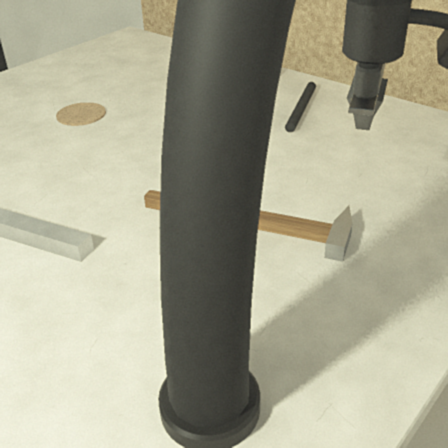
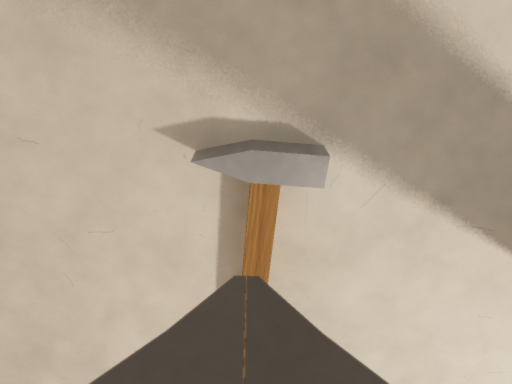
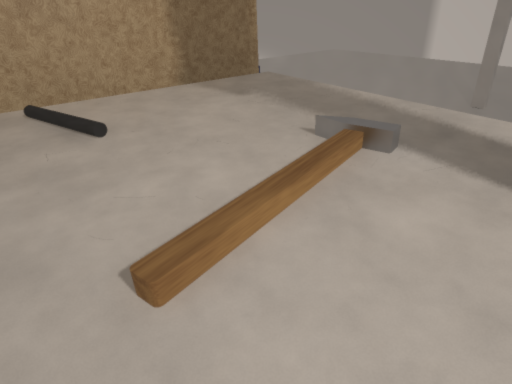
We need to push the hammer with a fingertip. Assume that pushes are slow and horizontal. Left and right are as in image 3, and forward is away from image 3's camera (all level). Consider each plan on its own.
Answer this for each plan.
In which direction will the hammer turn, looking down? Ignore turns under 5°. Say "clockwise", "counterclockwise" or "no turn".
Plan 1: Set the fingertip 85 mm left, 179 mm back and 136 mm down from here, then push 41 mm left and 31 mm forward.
clockwise
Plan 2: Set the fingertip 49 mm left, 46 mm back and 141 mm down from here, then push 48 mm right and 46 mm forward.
clockwise
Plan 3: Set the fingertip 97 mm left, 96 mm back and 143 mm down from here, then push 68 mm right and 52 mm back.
counterclockwise
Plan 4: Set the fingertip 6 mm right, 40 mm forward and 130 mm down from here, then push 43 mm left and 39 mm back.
counterclockwise
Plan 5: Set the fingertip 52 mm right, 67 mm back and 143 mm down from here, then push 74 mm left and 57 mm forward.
counterclockwise
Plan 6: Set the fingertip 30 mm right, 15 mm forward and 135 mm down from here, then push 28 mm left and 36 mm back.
no turn
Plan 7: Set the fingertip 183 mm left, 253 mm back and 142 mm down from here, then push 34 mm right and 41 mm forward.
no turn
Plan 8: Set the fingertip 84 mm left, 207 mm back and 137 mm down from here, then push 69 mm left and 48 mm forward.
clockwise
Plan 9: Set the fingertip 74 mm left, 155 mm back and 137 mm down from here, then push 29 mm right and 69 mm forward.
clockwise
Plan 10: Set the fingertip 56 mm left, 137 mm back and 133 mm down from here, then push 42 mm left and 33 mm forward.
clockwise
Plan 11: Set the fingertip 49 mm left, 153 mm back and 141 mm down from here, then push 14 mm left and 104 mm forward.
clockwise
